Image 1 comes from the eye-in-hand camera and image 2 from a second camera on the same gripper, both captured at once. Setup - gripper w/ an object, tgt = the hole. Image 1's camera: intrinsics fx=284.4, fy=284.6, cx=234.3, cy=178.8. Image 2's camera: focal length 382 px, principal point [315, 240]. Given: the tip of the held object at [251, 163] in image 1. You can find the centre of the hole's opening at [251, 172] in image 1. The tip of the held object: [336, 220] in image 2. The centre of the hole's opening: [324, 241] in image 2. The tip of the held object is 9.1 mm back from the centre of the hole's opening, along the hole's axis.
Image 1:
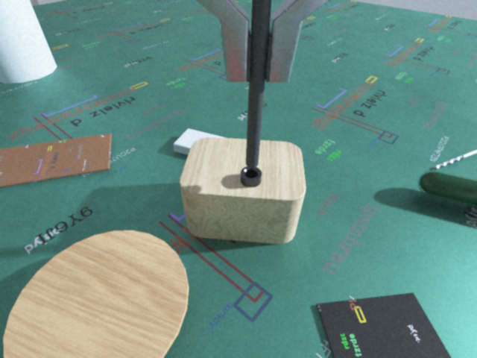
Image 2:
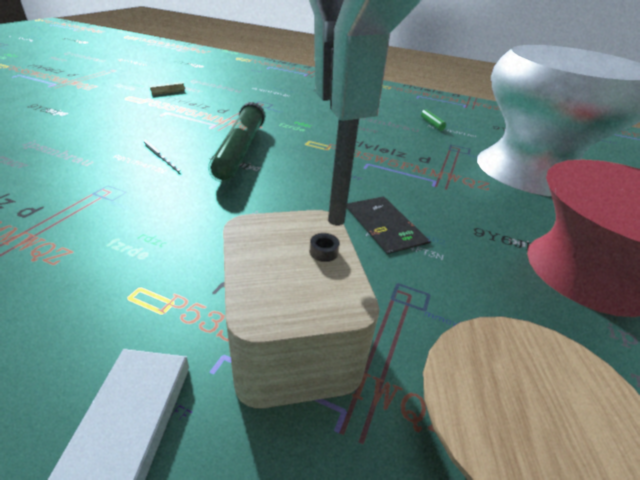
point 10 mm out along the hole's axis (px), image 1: [252, 157]
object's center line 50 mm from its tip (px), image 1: [258, 57]
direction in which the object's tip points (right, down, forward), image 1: [-0.01, 0.73, 0.68]
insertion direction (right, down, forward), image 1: [-0.01, 0.73, 0.68]
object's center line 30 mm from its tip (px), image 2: [346, 142]
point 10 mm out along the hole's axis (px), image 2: [327, 219]
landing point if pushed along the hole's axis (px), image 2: [333, 240]
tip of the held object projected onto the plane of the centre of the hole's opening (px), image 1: [251, 177]
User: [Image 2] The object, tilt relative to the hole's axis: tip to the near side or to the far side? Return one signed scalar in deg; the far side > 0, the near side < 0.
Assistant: 0
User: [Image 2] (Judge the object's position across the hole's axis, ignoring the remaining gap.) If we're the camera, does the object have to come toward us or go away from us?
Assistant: toward us
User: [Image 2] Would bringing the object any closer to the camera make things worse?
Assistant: No
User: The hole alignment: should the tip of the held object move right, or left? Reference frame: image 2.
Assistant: left
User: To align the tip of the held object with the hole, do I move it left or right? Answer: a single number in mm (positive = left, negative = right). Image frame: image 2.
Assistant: 3
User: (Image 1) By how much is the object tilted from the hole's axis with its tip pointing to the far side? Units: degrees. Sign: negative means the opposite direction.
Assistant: 0
